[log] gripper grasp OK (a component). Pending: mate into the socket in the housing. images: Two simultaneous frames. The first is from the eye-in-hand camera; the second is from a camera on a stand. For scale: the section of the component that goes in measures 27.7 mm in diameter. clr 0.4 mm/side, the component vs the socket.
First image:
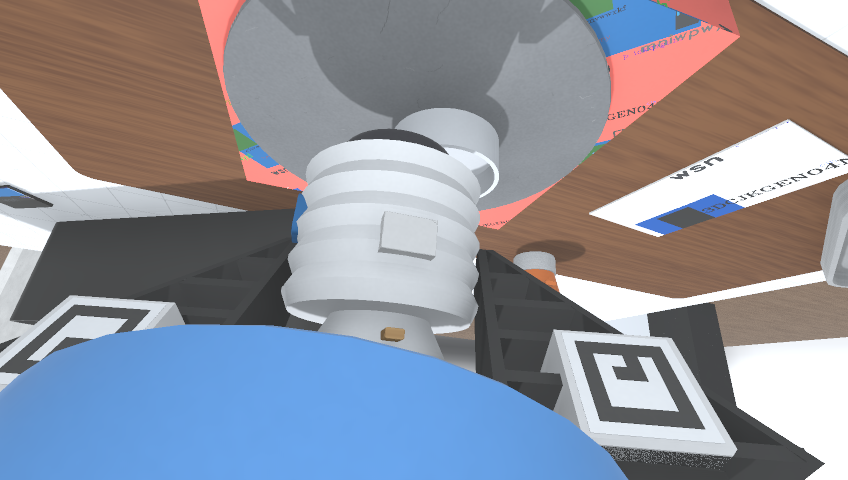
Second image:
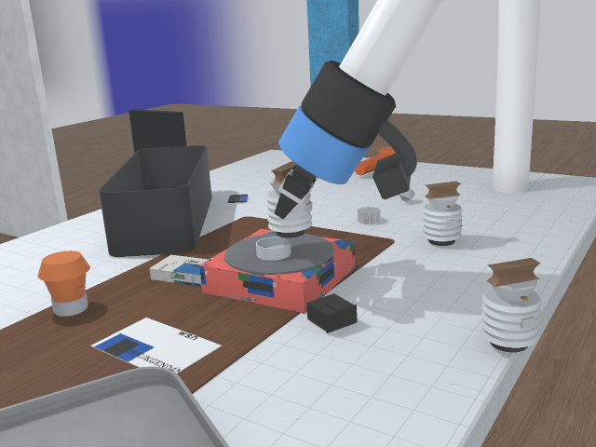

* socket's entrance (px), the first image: [442, 178]
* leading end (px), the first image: [397, 163]
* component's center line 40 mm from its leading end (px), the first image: [378, 333]
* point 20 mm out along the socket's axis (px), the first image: [438, 244]
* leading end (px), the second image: [290, 232]
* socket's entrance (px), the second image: [273, 242]
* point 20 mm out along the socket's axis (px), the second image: [271, 221]
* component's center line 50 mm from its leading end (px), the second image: [287, 179]
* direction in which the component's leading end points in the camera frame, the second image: [0.06, 0.95, 0.32]
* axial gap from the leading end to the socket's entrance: 5.4 mm
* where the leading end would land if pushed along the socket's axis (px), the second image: [291, 238]
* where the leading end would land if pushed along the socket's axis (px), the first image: [399, 145]
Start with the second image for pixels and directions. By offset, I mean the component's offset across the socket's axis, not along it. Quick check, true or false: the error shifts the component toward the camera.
False
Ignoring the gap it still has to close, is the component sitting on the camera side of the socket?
No
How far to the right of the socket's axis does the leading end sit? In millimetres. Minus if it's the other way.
16.4
